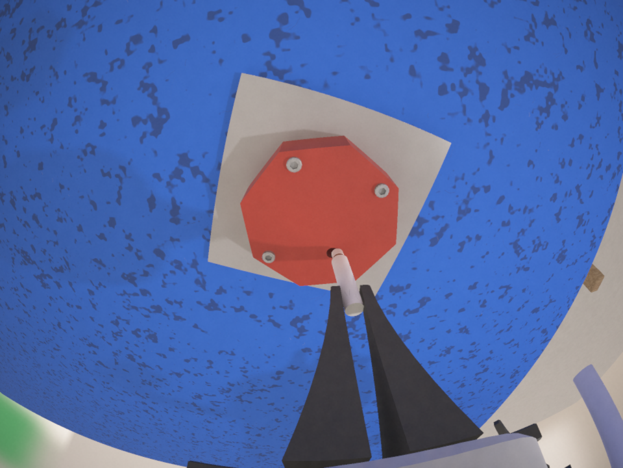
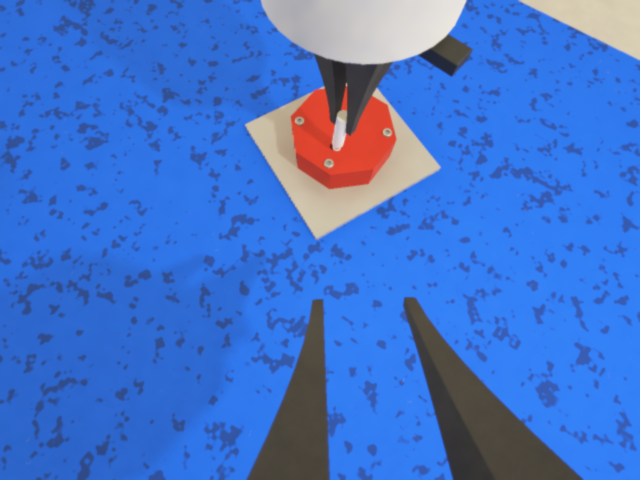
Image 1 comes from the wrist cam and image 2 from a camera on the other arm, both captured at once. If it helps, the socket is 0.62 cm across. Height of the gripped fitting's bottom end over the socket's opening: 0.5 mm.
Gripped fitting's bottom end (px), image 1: (337, 252)
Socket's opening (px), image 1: (332, 252)
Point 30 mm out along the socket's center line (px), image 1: (337, 292)
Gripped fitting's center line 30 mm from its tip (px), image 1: (349, 294)
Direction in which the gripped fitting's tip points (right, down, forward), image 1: [-0.12, -0.54, 0.84]
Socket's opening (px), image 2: (334, 146)
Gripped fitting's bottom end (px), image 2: (336, 147)
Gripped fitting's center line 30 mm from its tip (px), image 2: (341, 124)
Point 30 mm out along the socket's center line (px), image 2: (336, 119)
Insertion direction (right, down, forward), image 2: [-0.01, 0.30, 0.95]
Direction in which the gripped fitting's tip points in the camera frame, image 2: [-0.06, 0.20, 0.98]
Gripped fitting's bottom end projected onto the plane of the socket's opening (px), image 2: (336, 148)
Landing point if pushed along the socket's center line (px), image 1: (336, 252)
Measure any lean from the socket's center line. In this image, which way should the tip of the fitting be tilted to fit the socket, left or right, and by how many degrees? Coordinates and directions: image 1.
Right, 5 degrees
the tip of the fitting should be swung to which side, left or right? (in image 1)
right
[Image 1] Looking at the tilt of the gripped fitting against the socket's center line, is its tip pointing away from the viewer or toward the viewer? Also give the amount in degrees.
Toward, 3°
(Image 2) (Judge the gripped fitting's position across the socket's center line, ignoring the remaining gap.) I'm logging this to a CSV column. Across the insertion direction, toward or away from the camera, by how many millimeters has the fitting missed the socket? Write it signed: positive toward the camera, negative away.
1
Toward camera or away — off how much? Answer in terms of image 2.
1 mm toward the camera.
